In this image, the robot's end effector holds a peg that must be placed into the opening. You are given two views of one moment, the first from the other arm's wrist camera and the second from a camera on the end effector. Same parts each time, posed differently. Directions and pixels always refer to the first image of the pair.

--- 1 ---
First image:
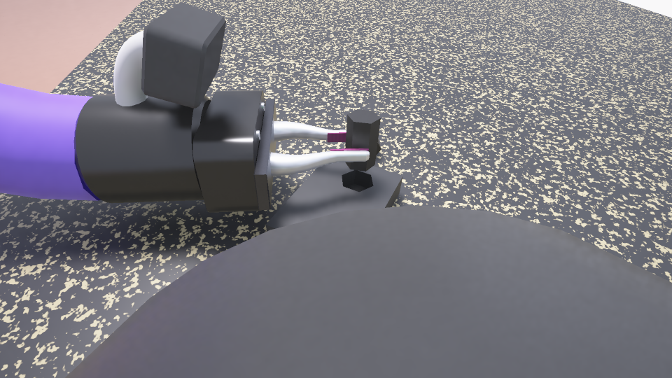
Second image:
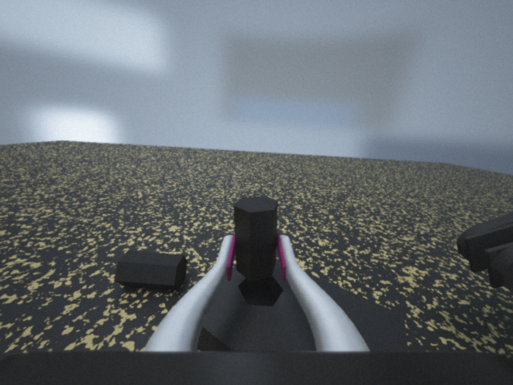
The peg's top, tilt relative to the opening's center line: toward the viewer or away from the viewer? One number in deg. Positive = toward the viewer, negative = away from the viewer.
-4
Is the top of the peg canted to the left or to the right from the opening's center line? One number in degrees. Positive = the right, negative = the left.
0
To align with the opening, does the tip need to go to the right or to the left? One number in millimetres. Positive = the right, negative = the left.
-0.4
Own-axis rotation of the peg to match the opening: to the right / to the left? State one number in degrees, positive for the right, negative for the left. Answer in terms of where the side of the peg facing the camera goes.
-17
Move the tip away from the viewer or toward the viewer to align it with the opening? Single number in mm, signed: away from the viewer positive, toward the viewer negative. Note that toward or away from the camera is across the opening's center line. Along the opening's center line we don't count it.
-2.9

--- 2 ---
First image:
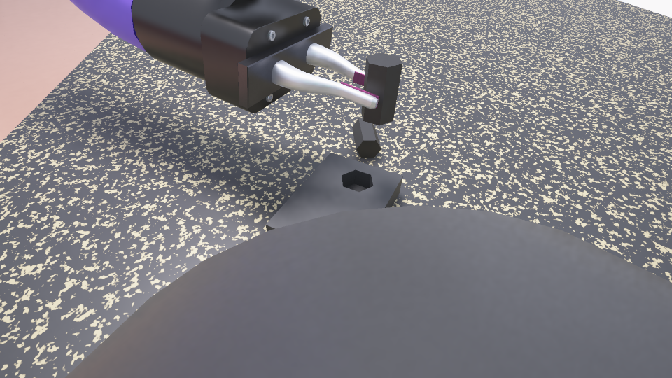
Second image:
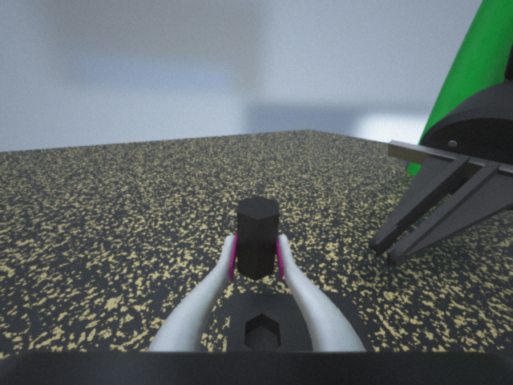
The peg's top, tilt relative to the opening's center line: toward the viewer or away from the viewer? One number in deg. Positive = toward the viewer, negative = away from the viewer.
0
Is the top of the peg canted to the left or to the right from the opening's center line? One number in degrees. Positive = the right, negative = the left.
0
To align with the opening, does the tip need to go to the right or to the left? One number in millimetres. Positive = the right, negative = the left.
-7.4
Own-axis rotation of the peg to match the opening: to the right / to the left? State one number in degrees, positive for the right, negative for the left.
0
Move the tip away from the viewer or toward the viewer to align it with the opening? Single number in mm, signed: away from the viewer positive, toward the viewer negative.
-3.3

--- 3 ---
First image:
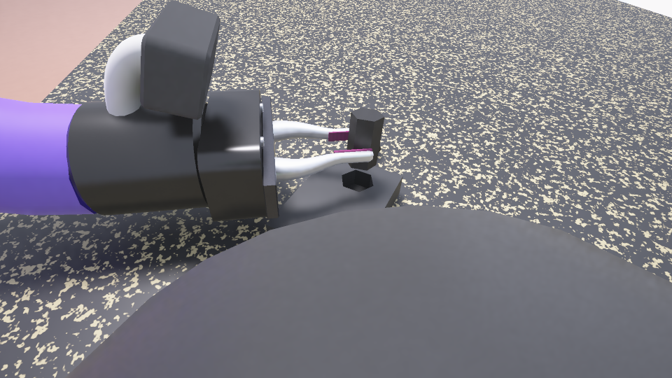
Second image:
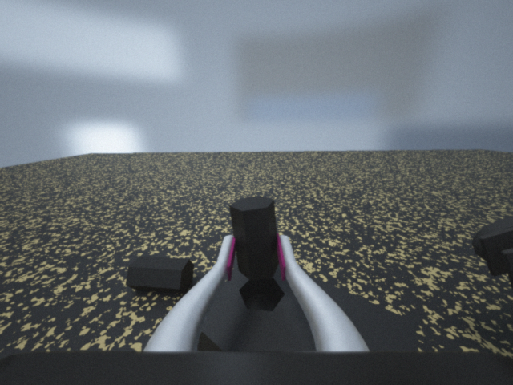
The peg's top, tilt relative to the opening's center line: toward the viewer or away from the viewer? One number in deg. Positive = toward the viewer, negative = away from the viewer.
-6
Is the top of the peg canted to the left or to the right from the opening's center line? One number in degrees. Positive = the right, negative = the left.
2
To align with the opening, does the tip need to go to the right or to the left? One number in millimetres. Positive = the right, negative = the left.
-1.1
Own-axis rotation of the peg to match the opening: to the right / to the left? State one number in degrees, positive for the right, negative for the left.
-15
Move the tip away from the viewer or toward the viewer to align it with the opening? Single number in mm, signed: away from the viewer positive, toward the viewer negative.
-1.5

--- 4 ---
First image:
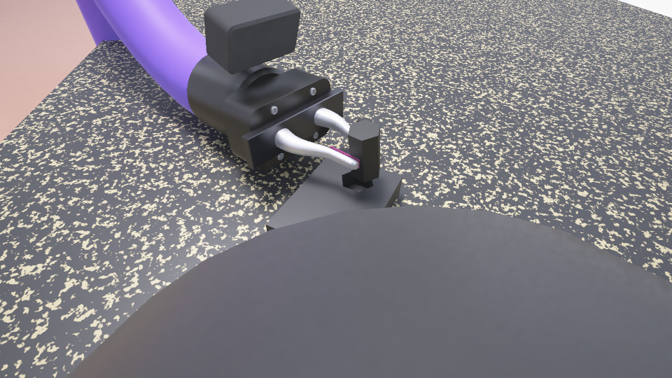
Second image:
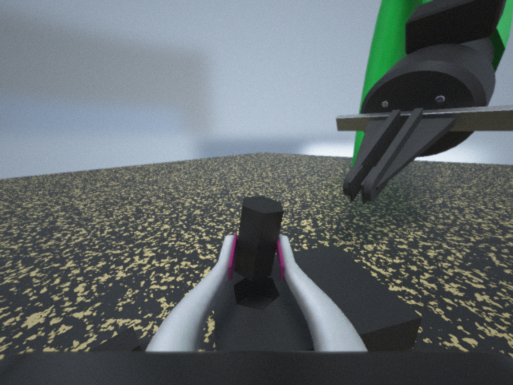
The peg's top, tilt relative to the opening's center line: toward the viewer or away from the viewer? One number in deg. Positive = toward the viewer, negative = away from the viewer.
6
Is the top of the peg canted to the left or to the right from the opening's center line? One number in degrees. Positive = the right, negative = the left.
-7
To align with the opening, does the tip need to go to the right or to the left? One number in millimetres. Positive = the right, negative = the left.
-4.8
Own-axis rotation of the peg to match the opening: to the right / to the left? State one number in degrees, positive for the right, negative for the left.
14
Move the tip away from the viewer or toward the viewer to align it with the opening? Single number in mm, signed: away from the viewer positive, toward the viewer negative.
1.4

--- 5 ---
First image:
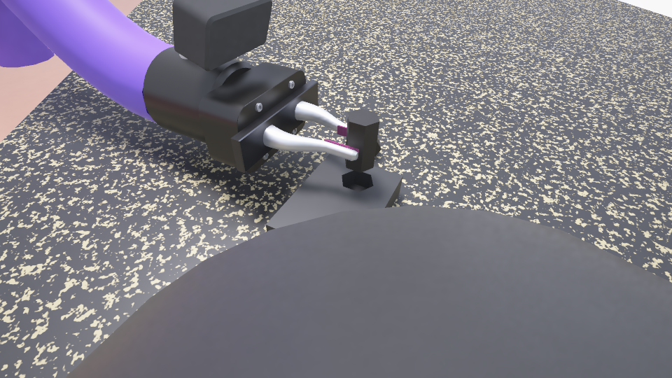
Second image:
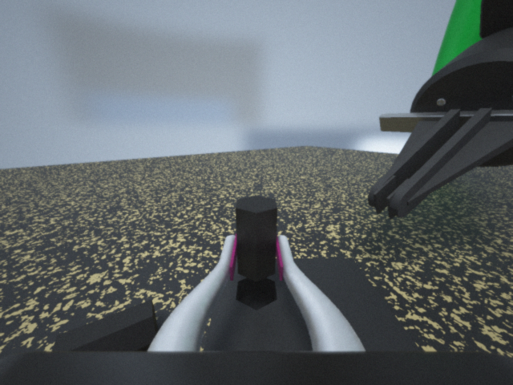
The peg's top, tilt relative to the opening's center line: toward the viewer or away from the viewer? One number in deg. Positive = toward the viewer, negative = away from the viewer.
0
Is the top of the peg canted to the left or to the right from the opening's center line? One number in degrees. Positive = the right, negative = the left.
0
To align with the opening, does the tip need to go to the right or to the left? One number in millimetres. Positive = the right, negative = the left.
0.0
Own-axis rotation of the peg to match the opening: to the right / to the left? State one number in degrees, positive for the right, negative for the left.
0
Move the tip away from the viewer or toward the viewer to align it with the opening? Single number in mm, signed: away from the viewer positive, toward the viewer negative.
0.0
